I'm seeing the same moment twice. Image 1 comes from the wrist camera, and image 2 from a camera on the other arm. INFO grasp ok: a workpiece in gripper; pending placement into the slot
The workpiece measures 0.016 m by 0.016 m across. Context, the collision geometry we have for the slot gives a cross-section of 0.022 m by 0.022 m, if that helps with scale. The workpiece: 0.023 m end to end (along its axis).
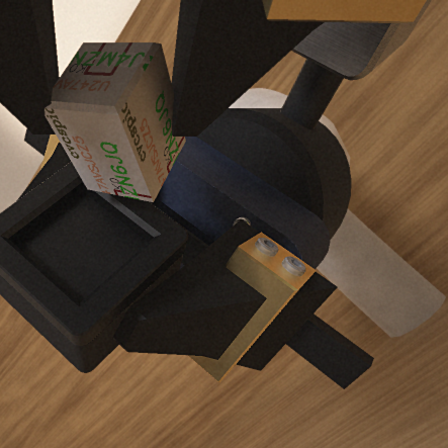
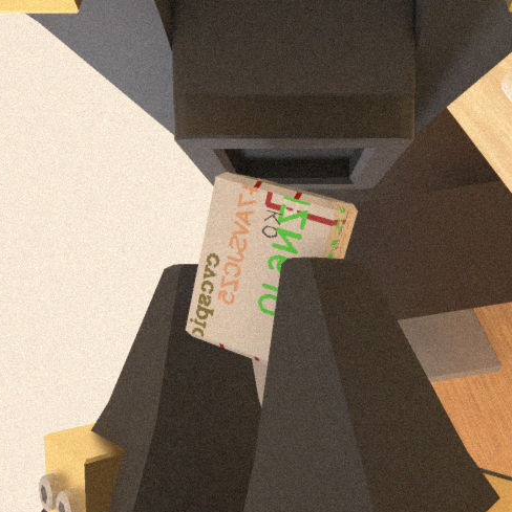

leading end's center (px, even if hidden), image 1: (137, 168)
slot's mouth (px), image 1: (81, 234)
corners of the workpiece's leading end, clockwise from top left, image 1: (123, 139), (181, 146), (152, 200), (94, 189)
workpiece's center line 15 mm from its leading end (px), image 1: (113, 110)
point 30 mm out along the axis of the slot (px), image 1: (68, 116)
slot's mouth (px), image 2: (294, 169)
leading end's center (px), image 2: (294, 189)
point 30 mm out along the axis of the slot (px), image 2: (294, 339)
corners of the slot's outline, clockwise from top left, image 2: (220, 150), (367, 150), (349, 183), (238, 183)
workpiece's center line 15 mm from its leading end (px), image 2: (269, 291)
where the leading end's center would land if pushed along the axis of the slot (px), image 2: (294, 137)
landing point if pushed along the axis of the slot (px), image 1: (135, 190)
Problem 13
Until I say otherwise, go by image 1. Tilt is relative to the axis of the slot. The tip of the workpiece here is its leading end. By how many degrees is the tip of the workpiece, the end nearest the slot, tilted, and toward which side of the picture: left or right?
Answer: 20° to the right
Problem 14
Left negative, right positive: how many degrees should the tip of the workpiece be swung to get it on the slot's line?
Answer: -20°
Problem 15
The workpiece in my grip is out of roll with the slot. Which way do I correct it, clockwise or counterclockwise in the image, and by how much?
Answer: Clockwise, by 16°.
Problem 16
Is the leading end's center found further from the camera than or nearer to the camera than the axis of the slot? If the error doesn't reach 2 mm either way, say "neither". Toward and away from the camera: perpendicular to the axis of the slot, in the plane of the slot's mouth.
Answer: further
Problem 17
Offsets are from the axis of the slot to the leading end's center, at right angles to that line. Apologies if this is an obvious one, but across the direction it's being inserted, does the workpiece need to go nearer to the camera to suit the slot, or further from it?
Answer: nearer
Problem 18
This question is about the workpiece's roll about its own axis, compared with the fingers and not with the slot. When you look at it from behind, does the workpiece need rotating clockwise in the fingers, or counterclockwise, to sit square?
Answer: counterclockwise
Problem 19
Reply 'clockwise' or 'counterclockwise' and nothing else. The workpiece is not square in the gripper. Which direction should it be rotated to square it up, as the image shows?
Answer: counterclockwise
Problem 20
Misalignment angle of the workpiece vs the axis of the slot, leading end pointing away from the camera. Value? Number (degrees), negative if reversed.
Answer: -1
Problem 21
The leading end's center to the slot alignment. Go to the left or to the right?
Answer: left
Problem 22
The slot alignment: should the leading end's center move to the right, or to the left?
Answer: left
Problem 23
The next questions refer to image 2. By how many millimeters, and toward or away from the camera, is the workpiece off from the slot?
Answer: 17 mm toward the camera.
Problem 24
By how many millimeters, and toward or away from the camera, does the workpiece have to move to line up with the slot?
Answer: 17 mm away from the camera.
